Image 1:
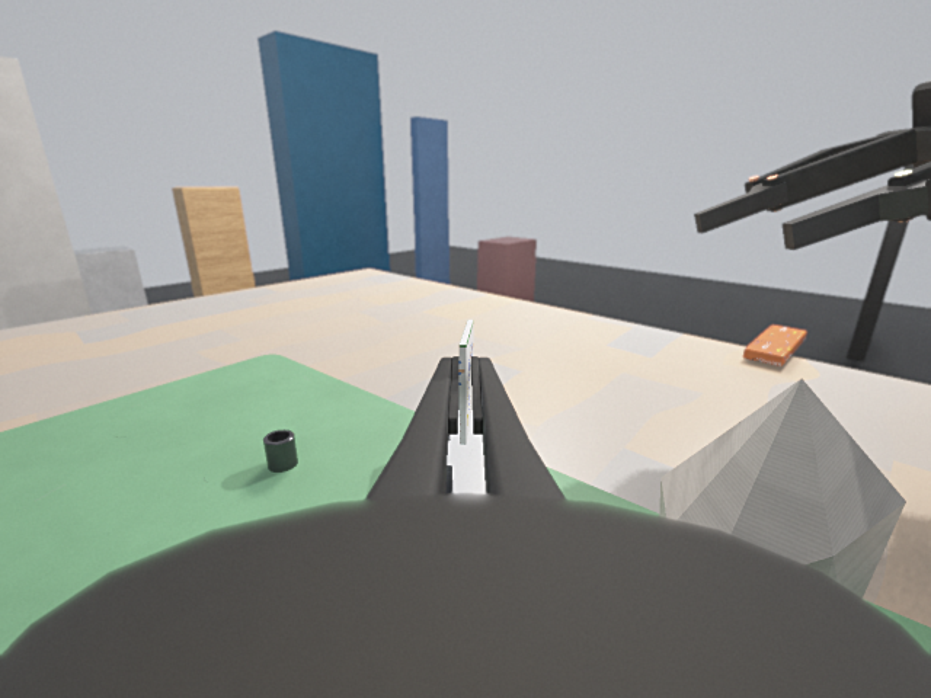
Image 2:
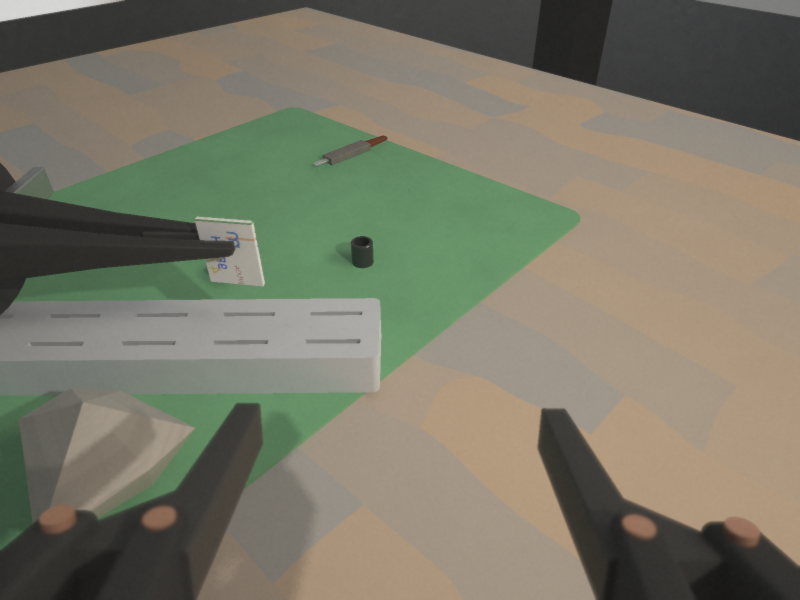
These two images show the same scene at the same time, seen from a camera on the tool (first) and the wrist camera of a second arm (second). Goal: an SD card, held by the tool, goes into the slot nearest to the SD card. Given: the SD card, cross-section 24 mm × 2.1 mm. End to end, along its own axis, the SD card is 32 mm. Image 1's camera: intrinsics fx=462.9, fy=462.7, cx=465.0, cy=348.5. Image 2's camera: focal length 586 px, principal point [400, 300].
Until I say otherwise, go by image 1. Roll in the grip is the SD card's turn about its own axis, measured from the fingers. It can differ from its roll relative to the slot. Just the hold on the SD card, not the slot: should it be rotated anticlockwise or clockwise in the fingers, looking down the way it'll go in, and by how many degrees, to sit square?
Anticlockwise, 5.7°

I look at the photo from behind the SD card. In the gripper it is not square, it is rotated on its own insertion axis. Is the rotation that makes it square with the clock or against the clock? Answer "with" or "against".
against

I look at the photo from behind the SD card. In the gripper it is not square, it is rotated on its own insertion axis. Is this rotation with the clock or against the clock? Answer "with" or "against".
with

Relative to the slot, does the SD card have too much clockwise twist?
Yes.

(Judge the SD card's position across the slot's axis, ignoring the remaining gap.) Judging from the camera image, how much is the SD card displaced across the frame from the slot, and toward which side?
6.0 mm toward the right

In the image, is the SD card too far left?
No
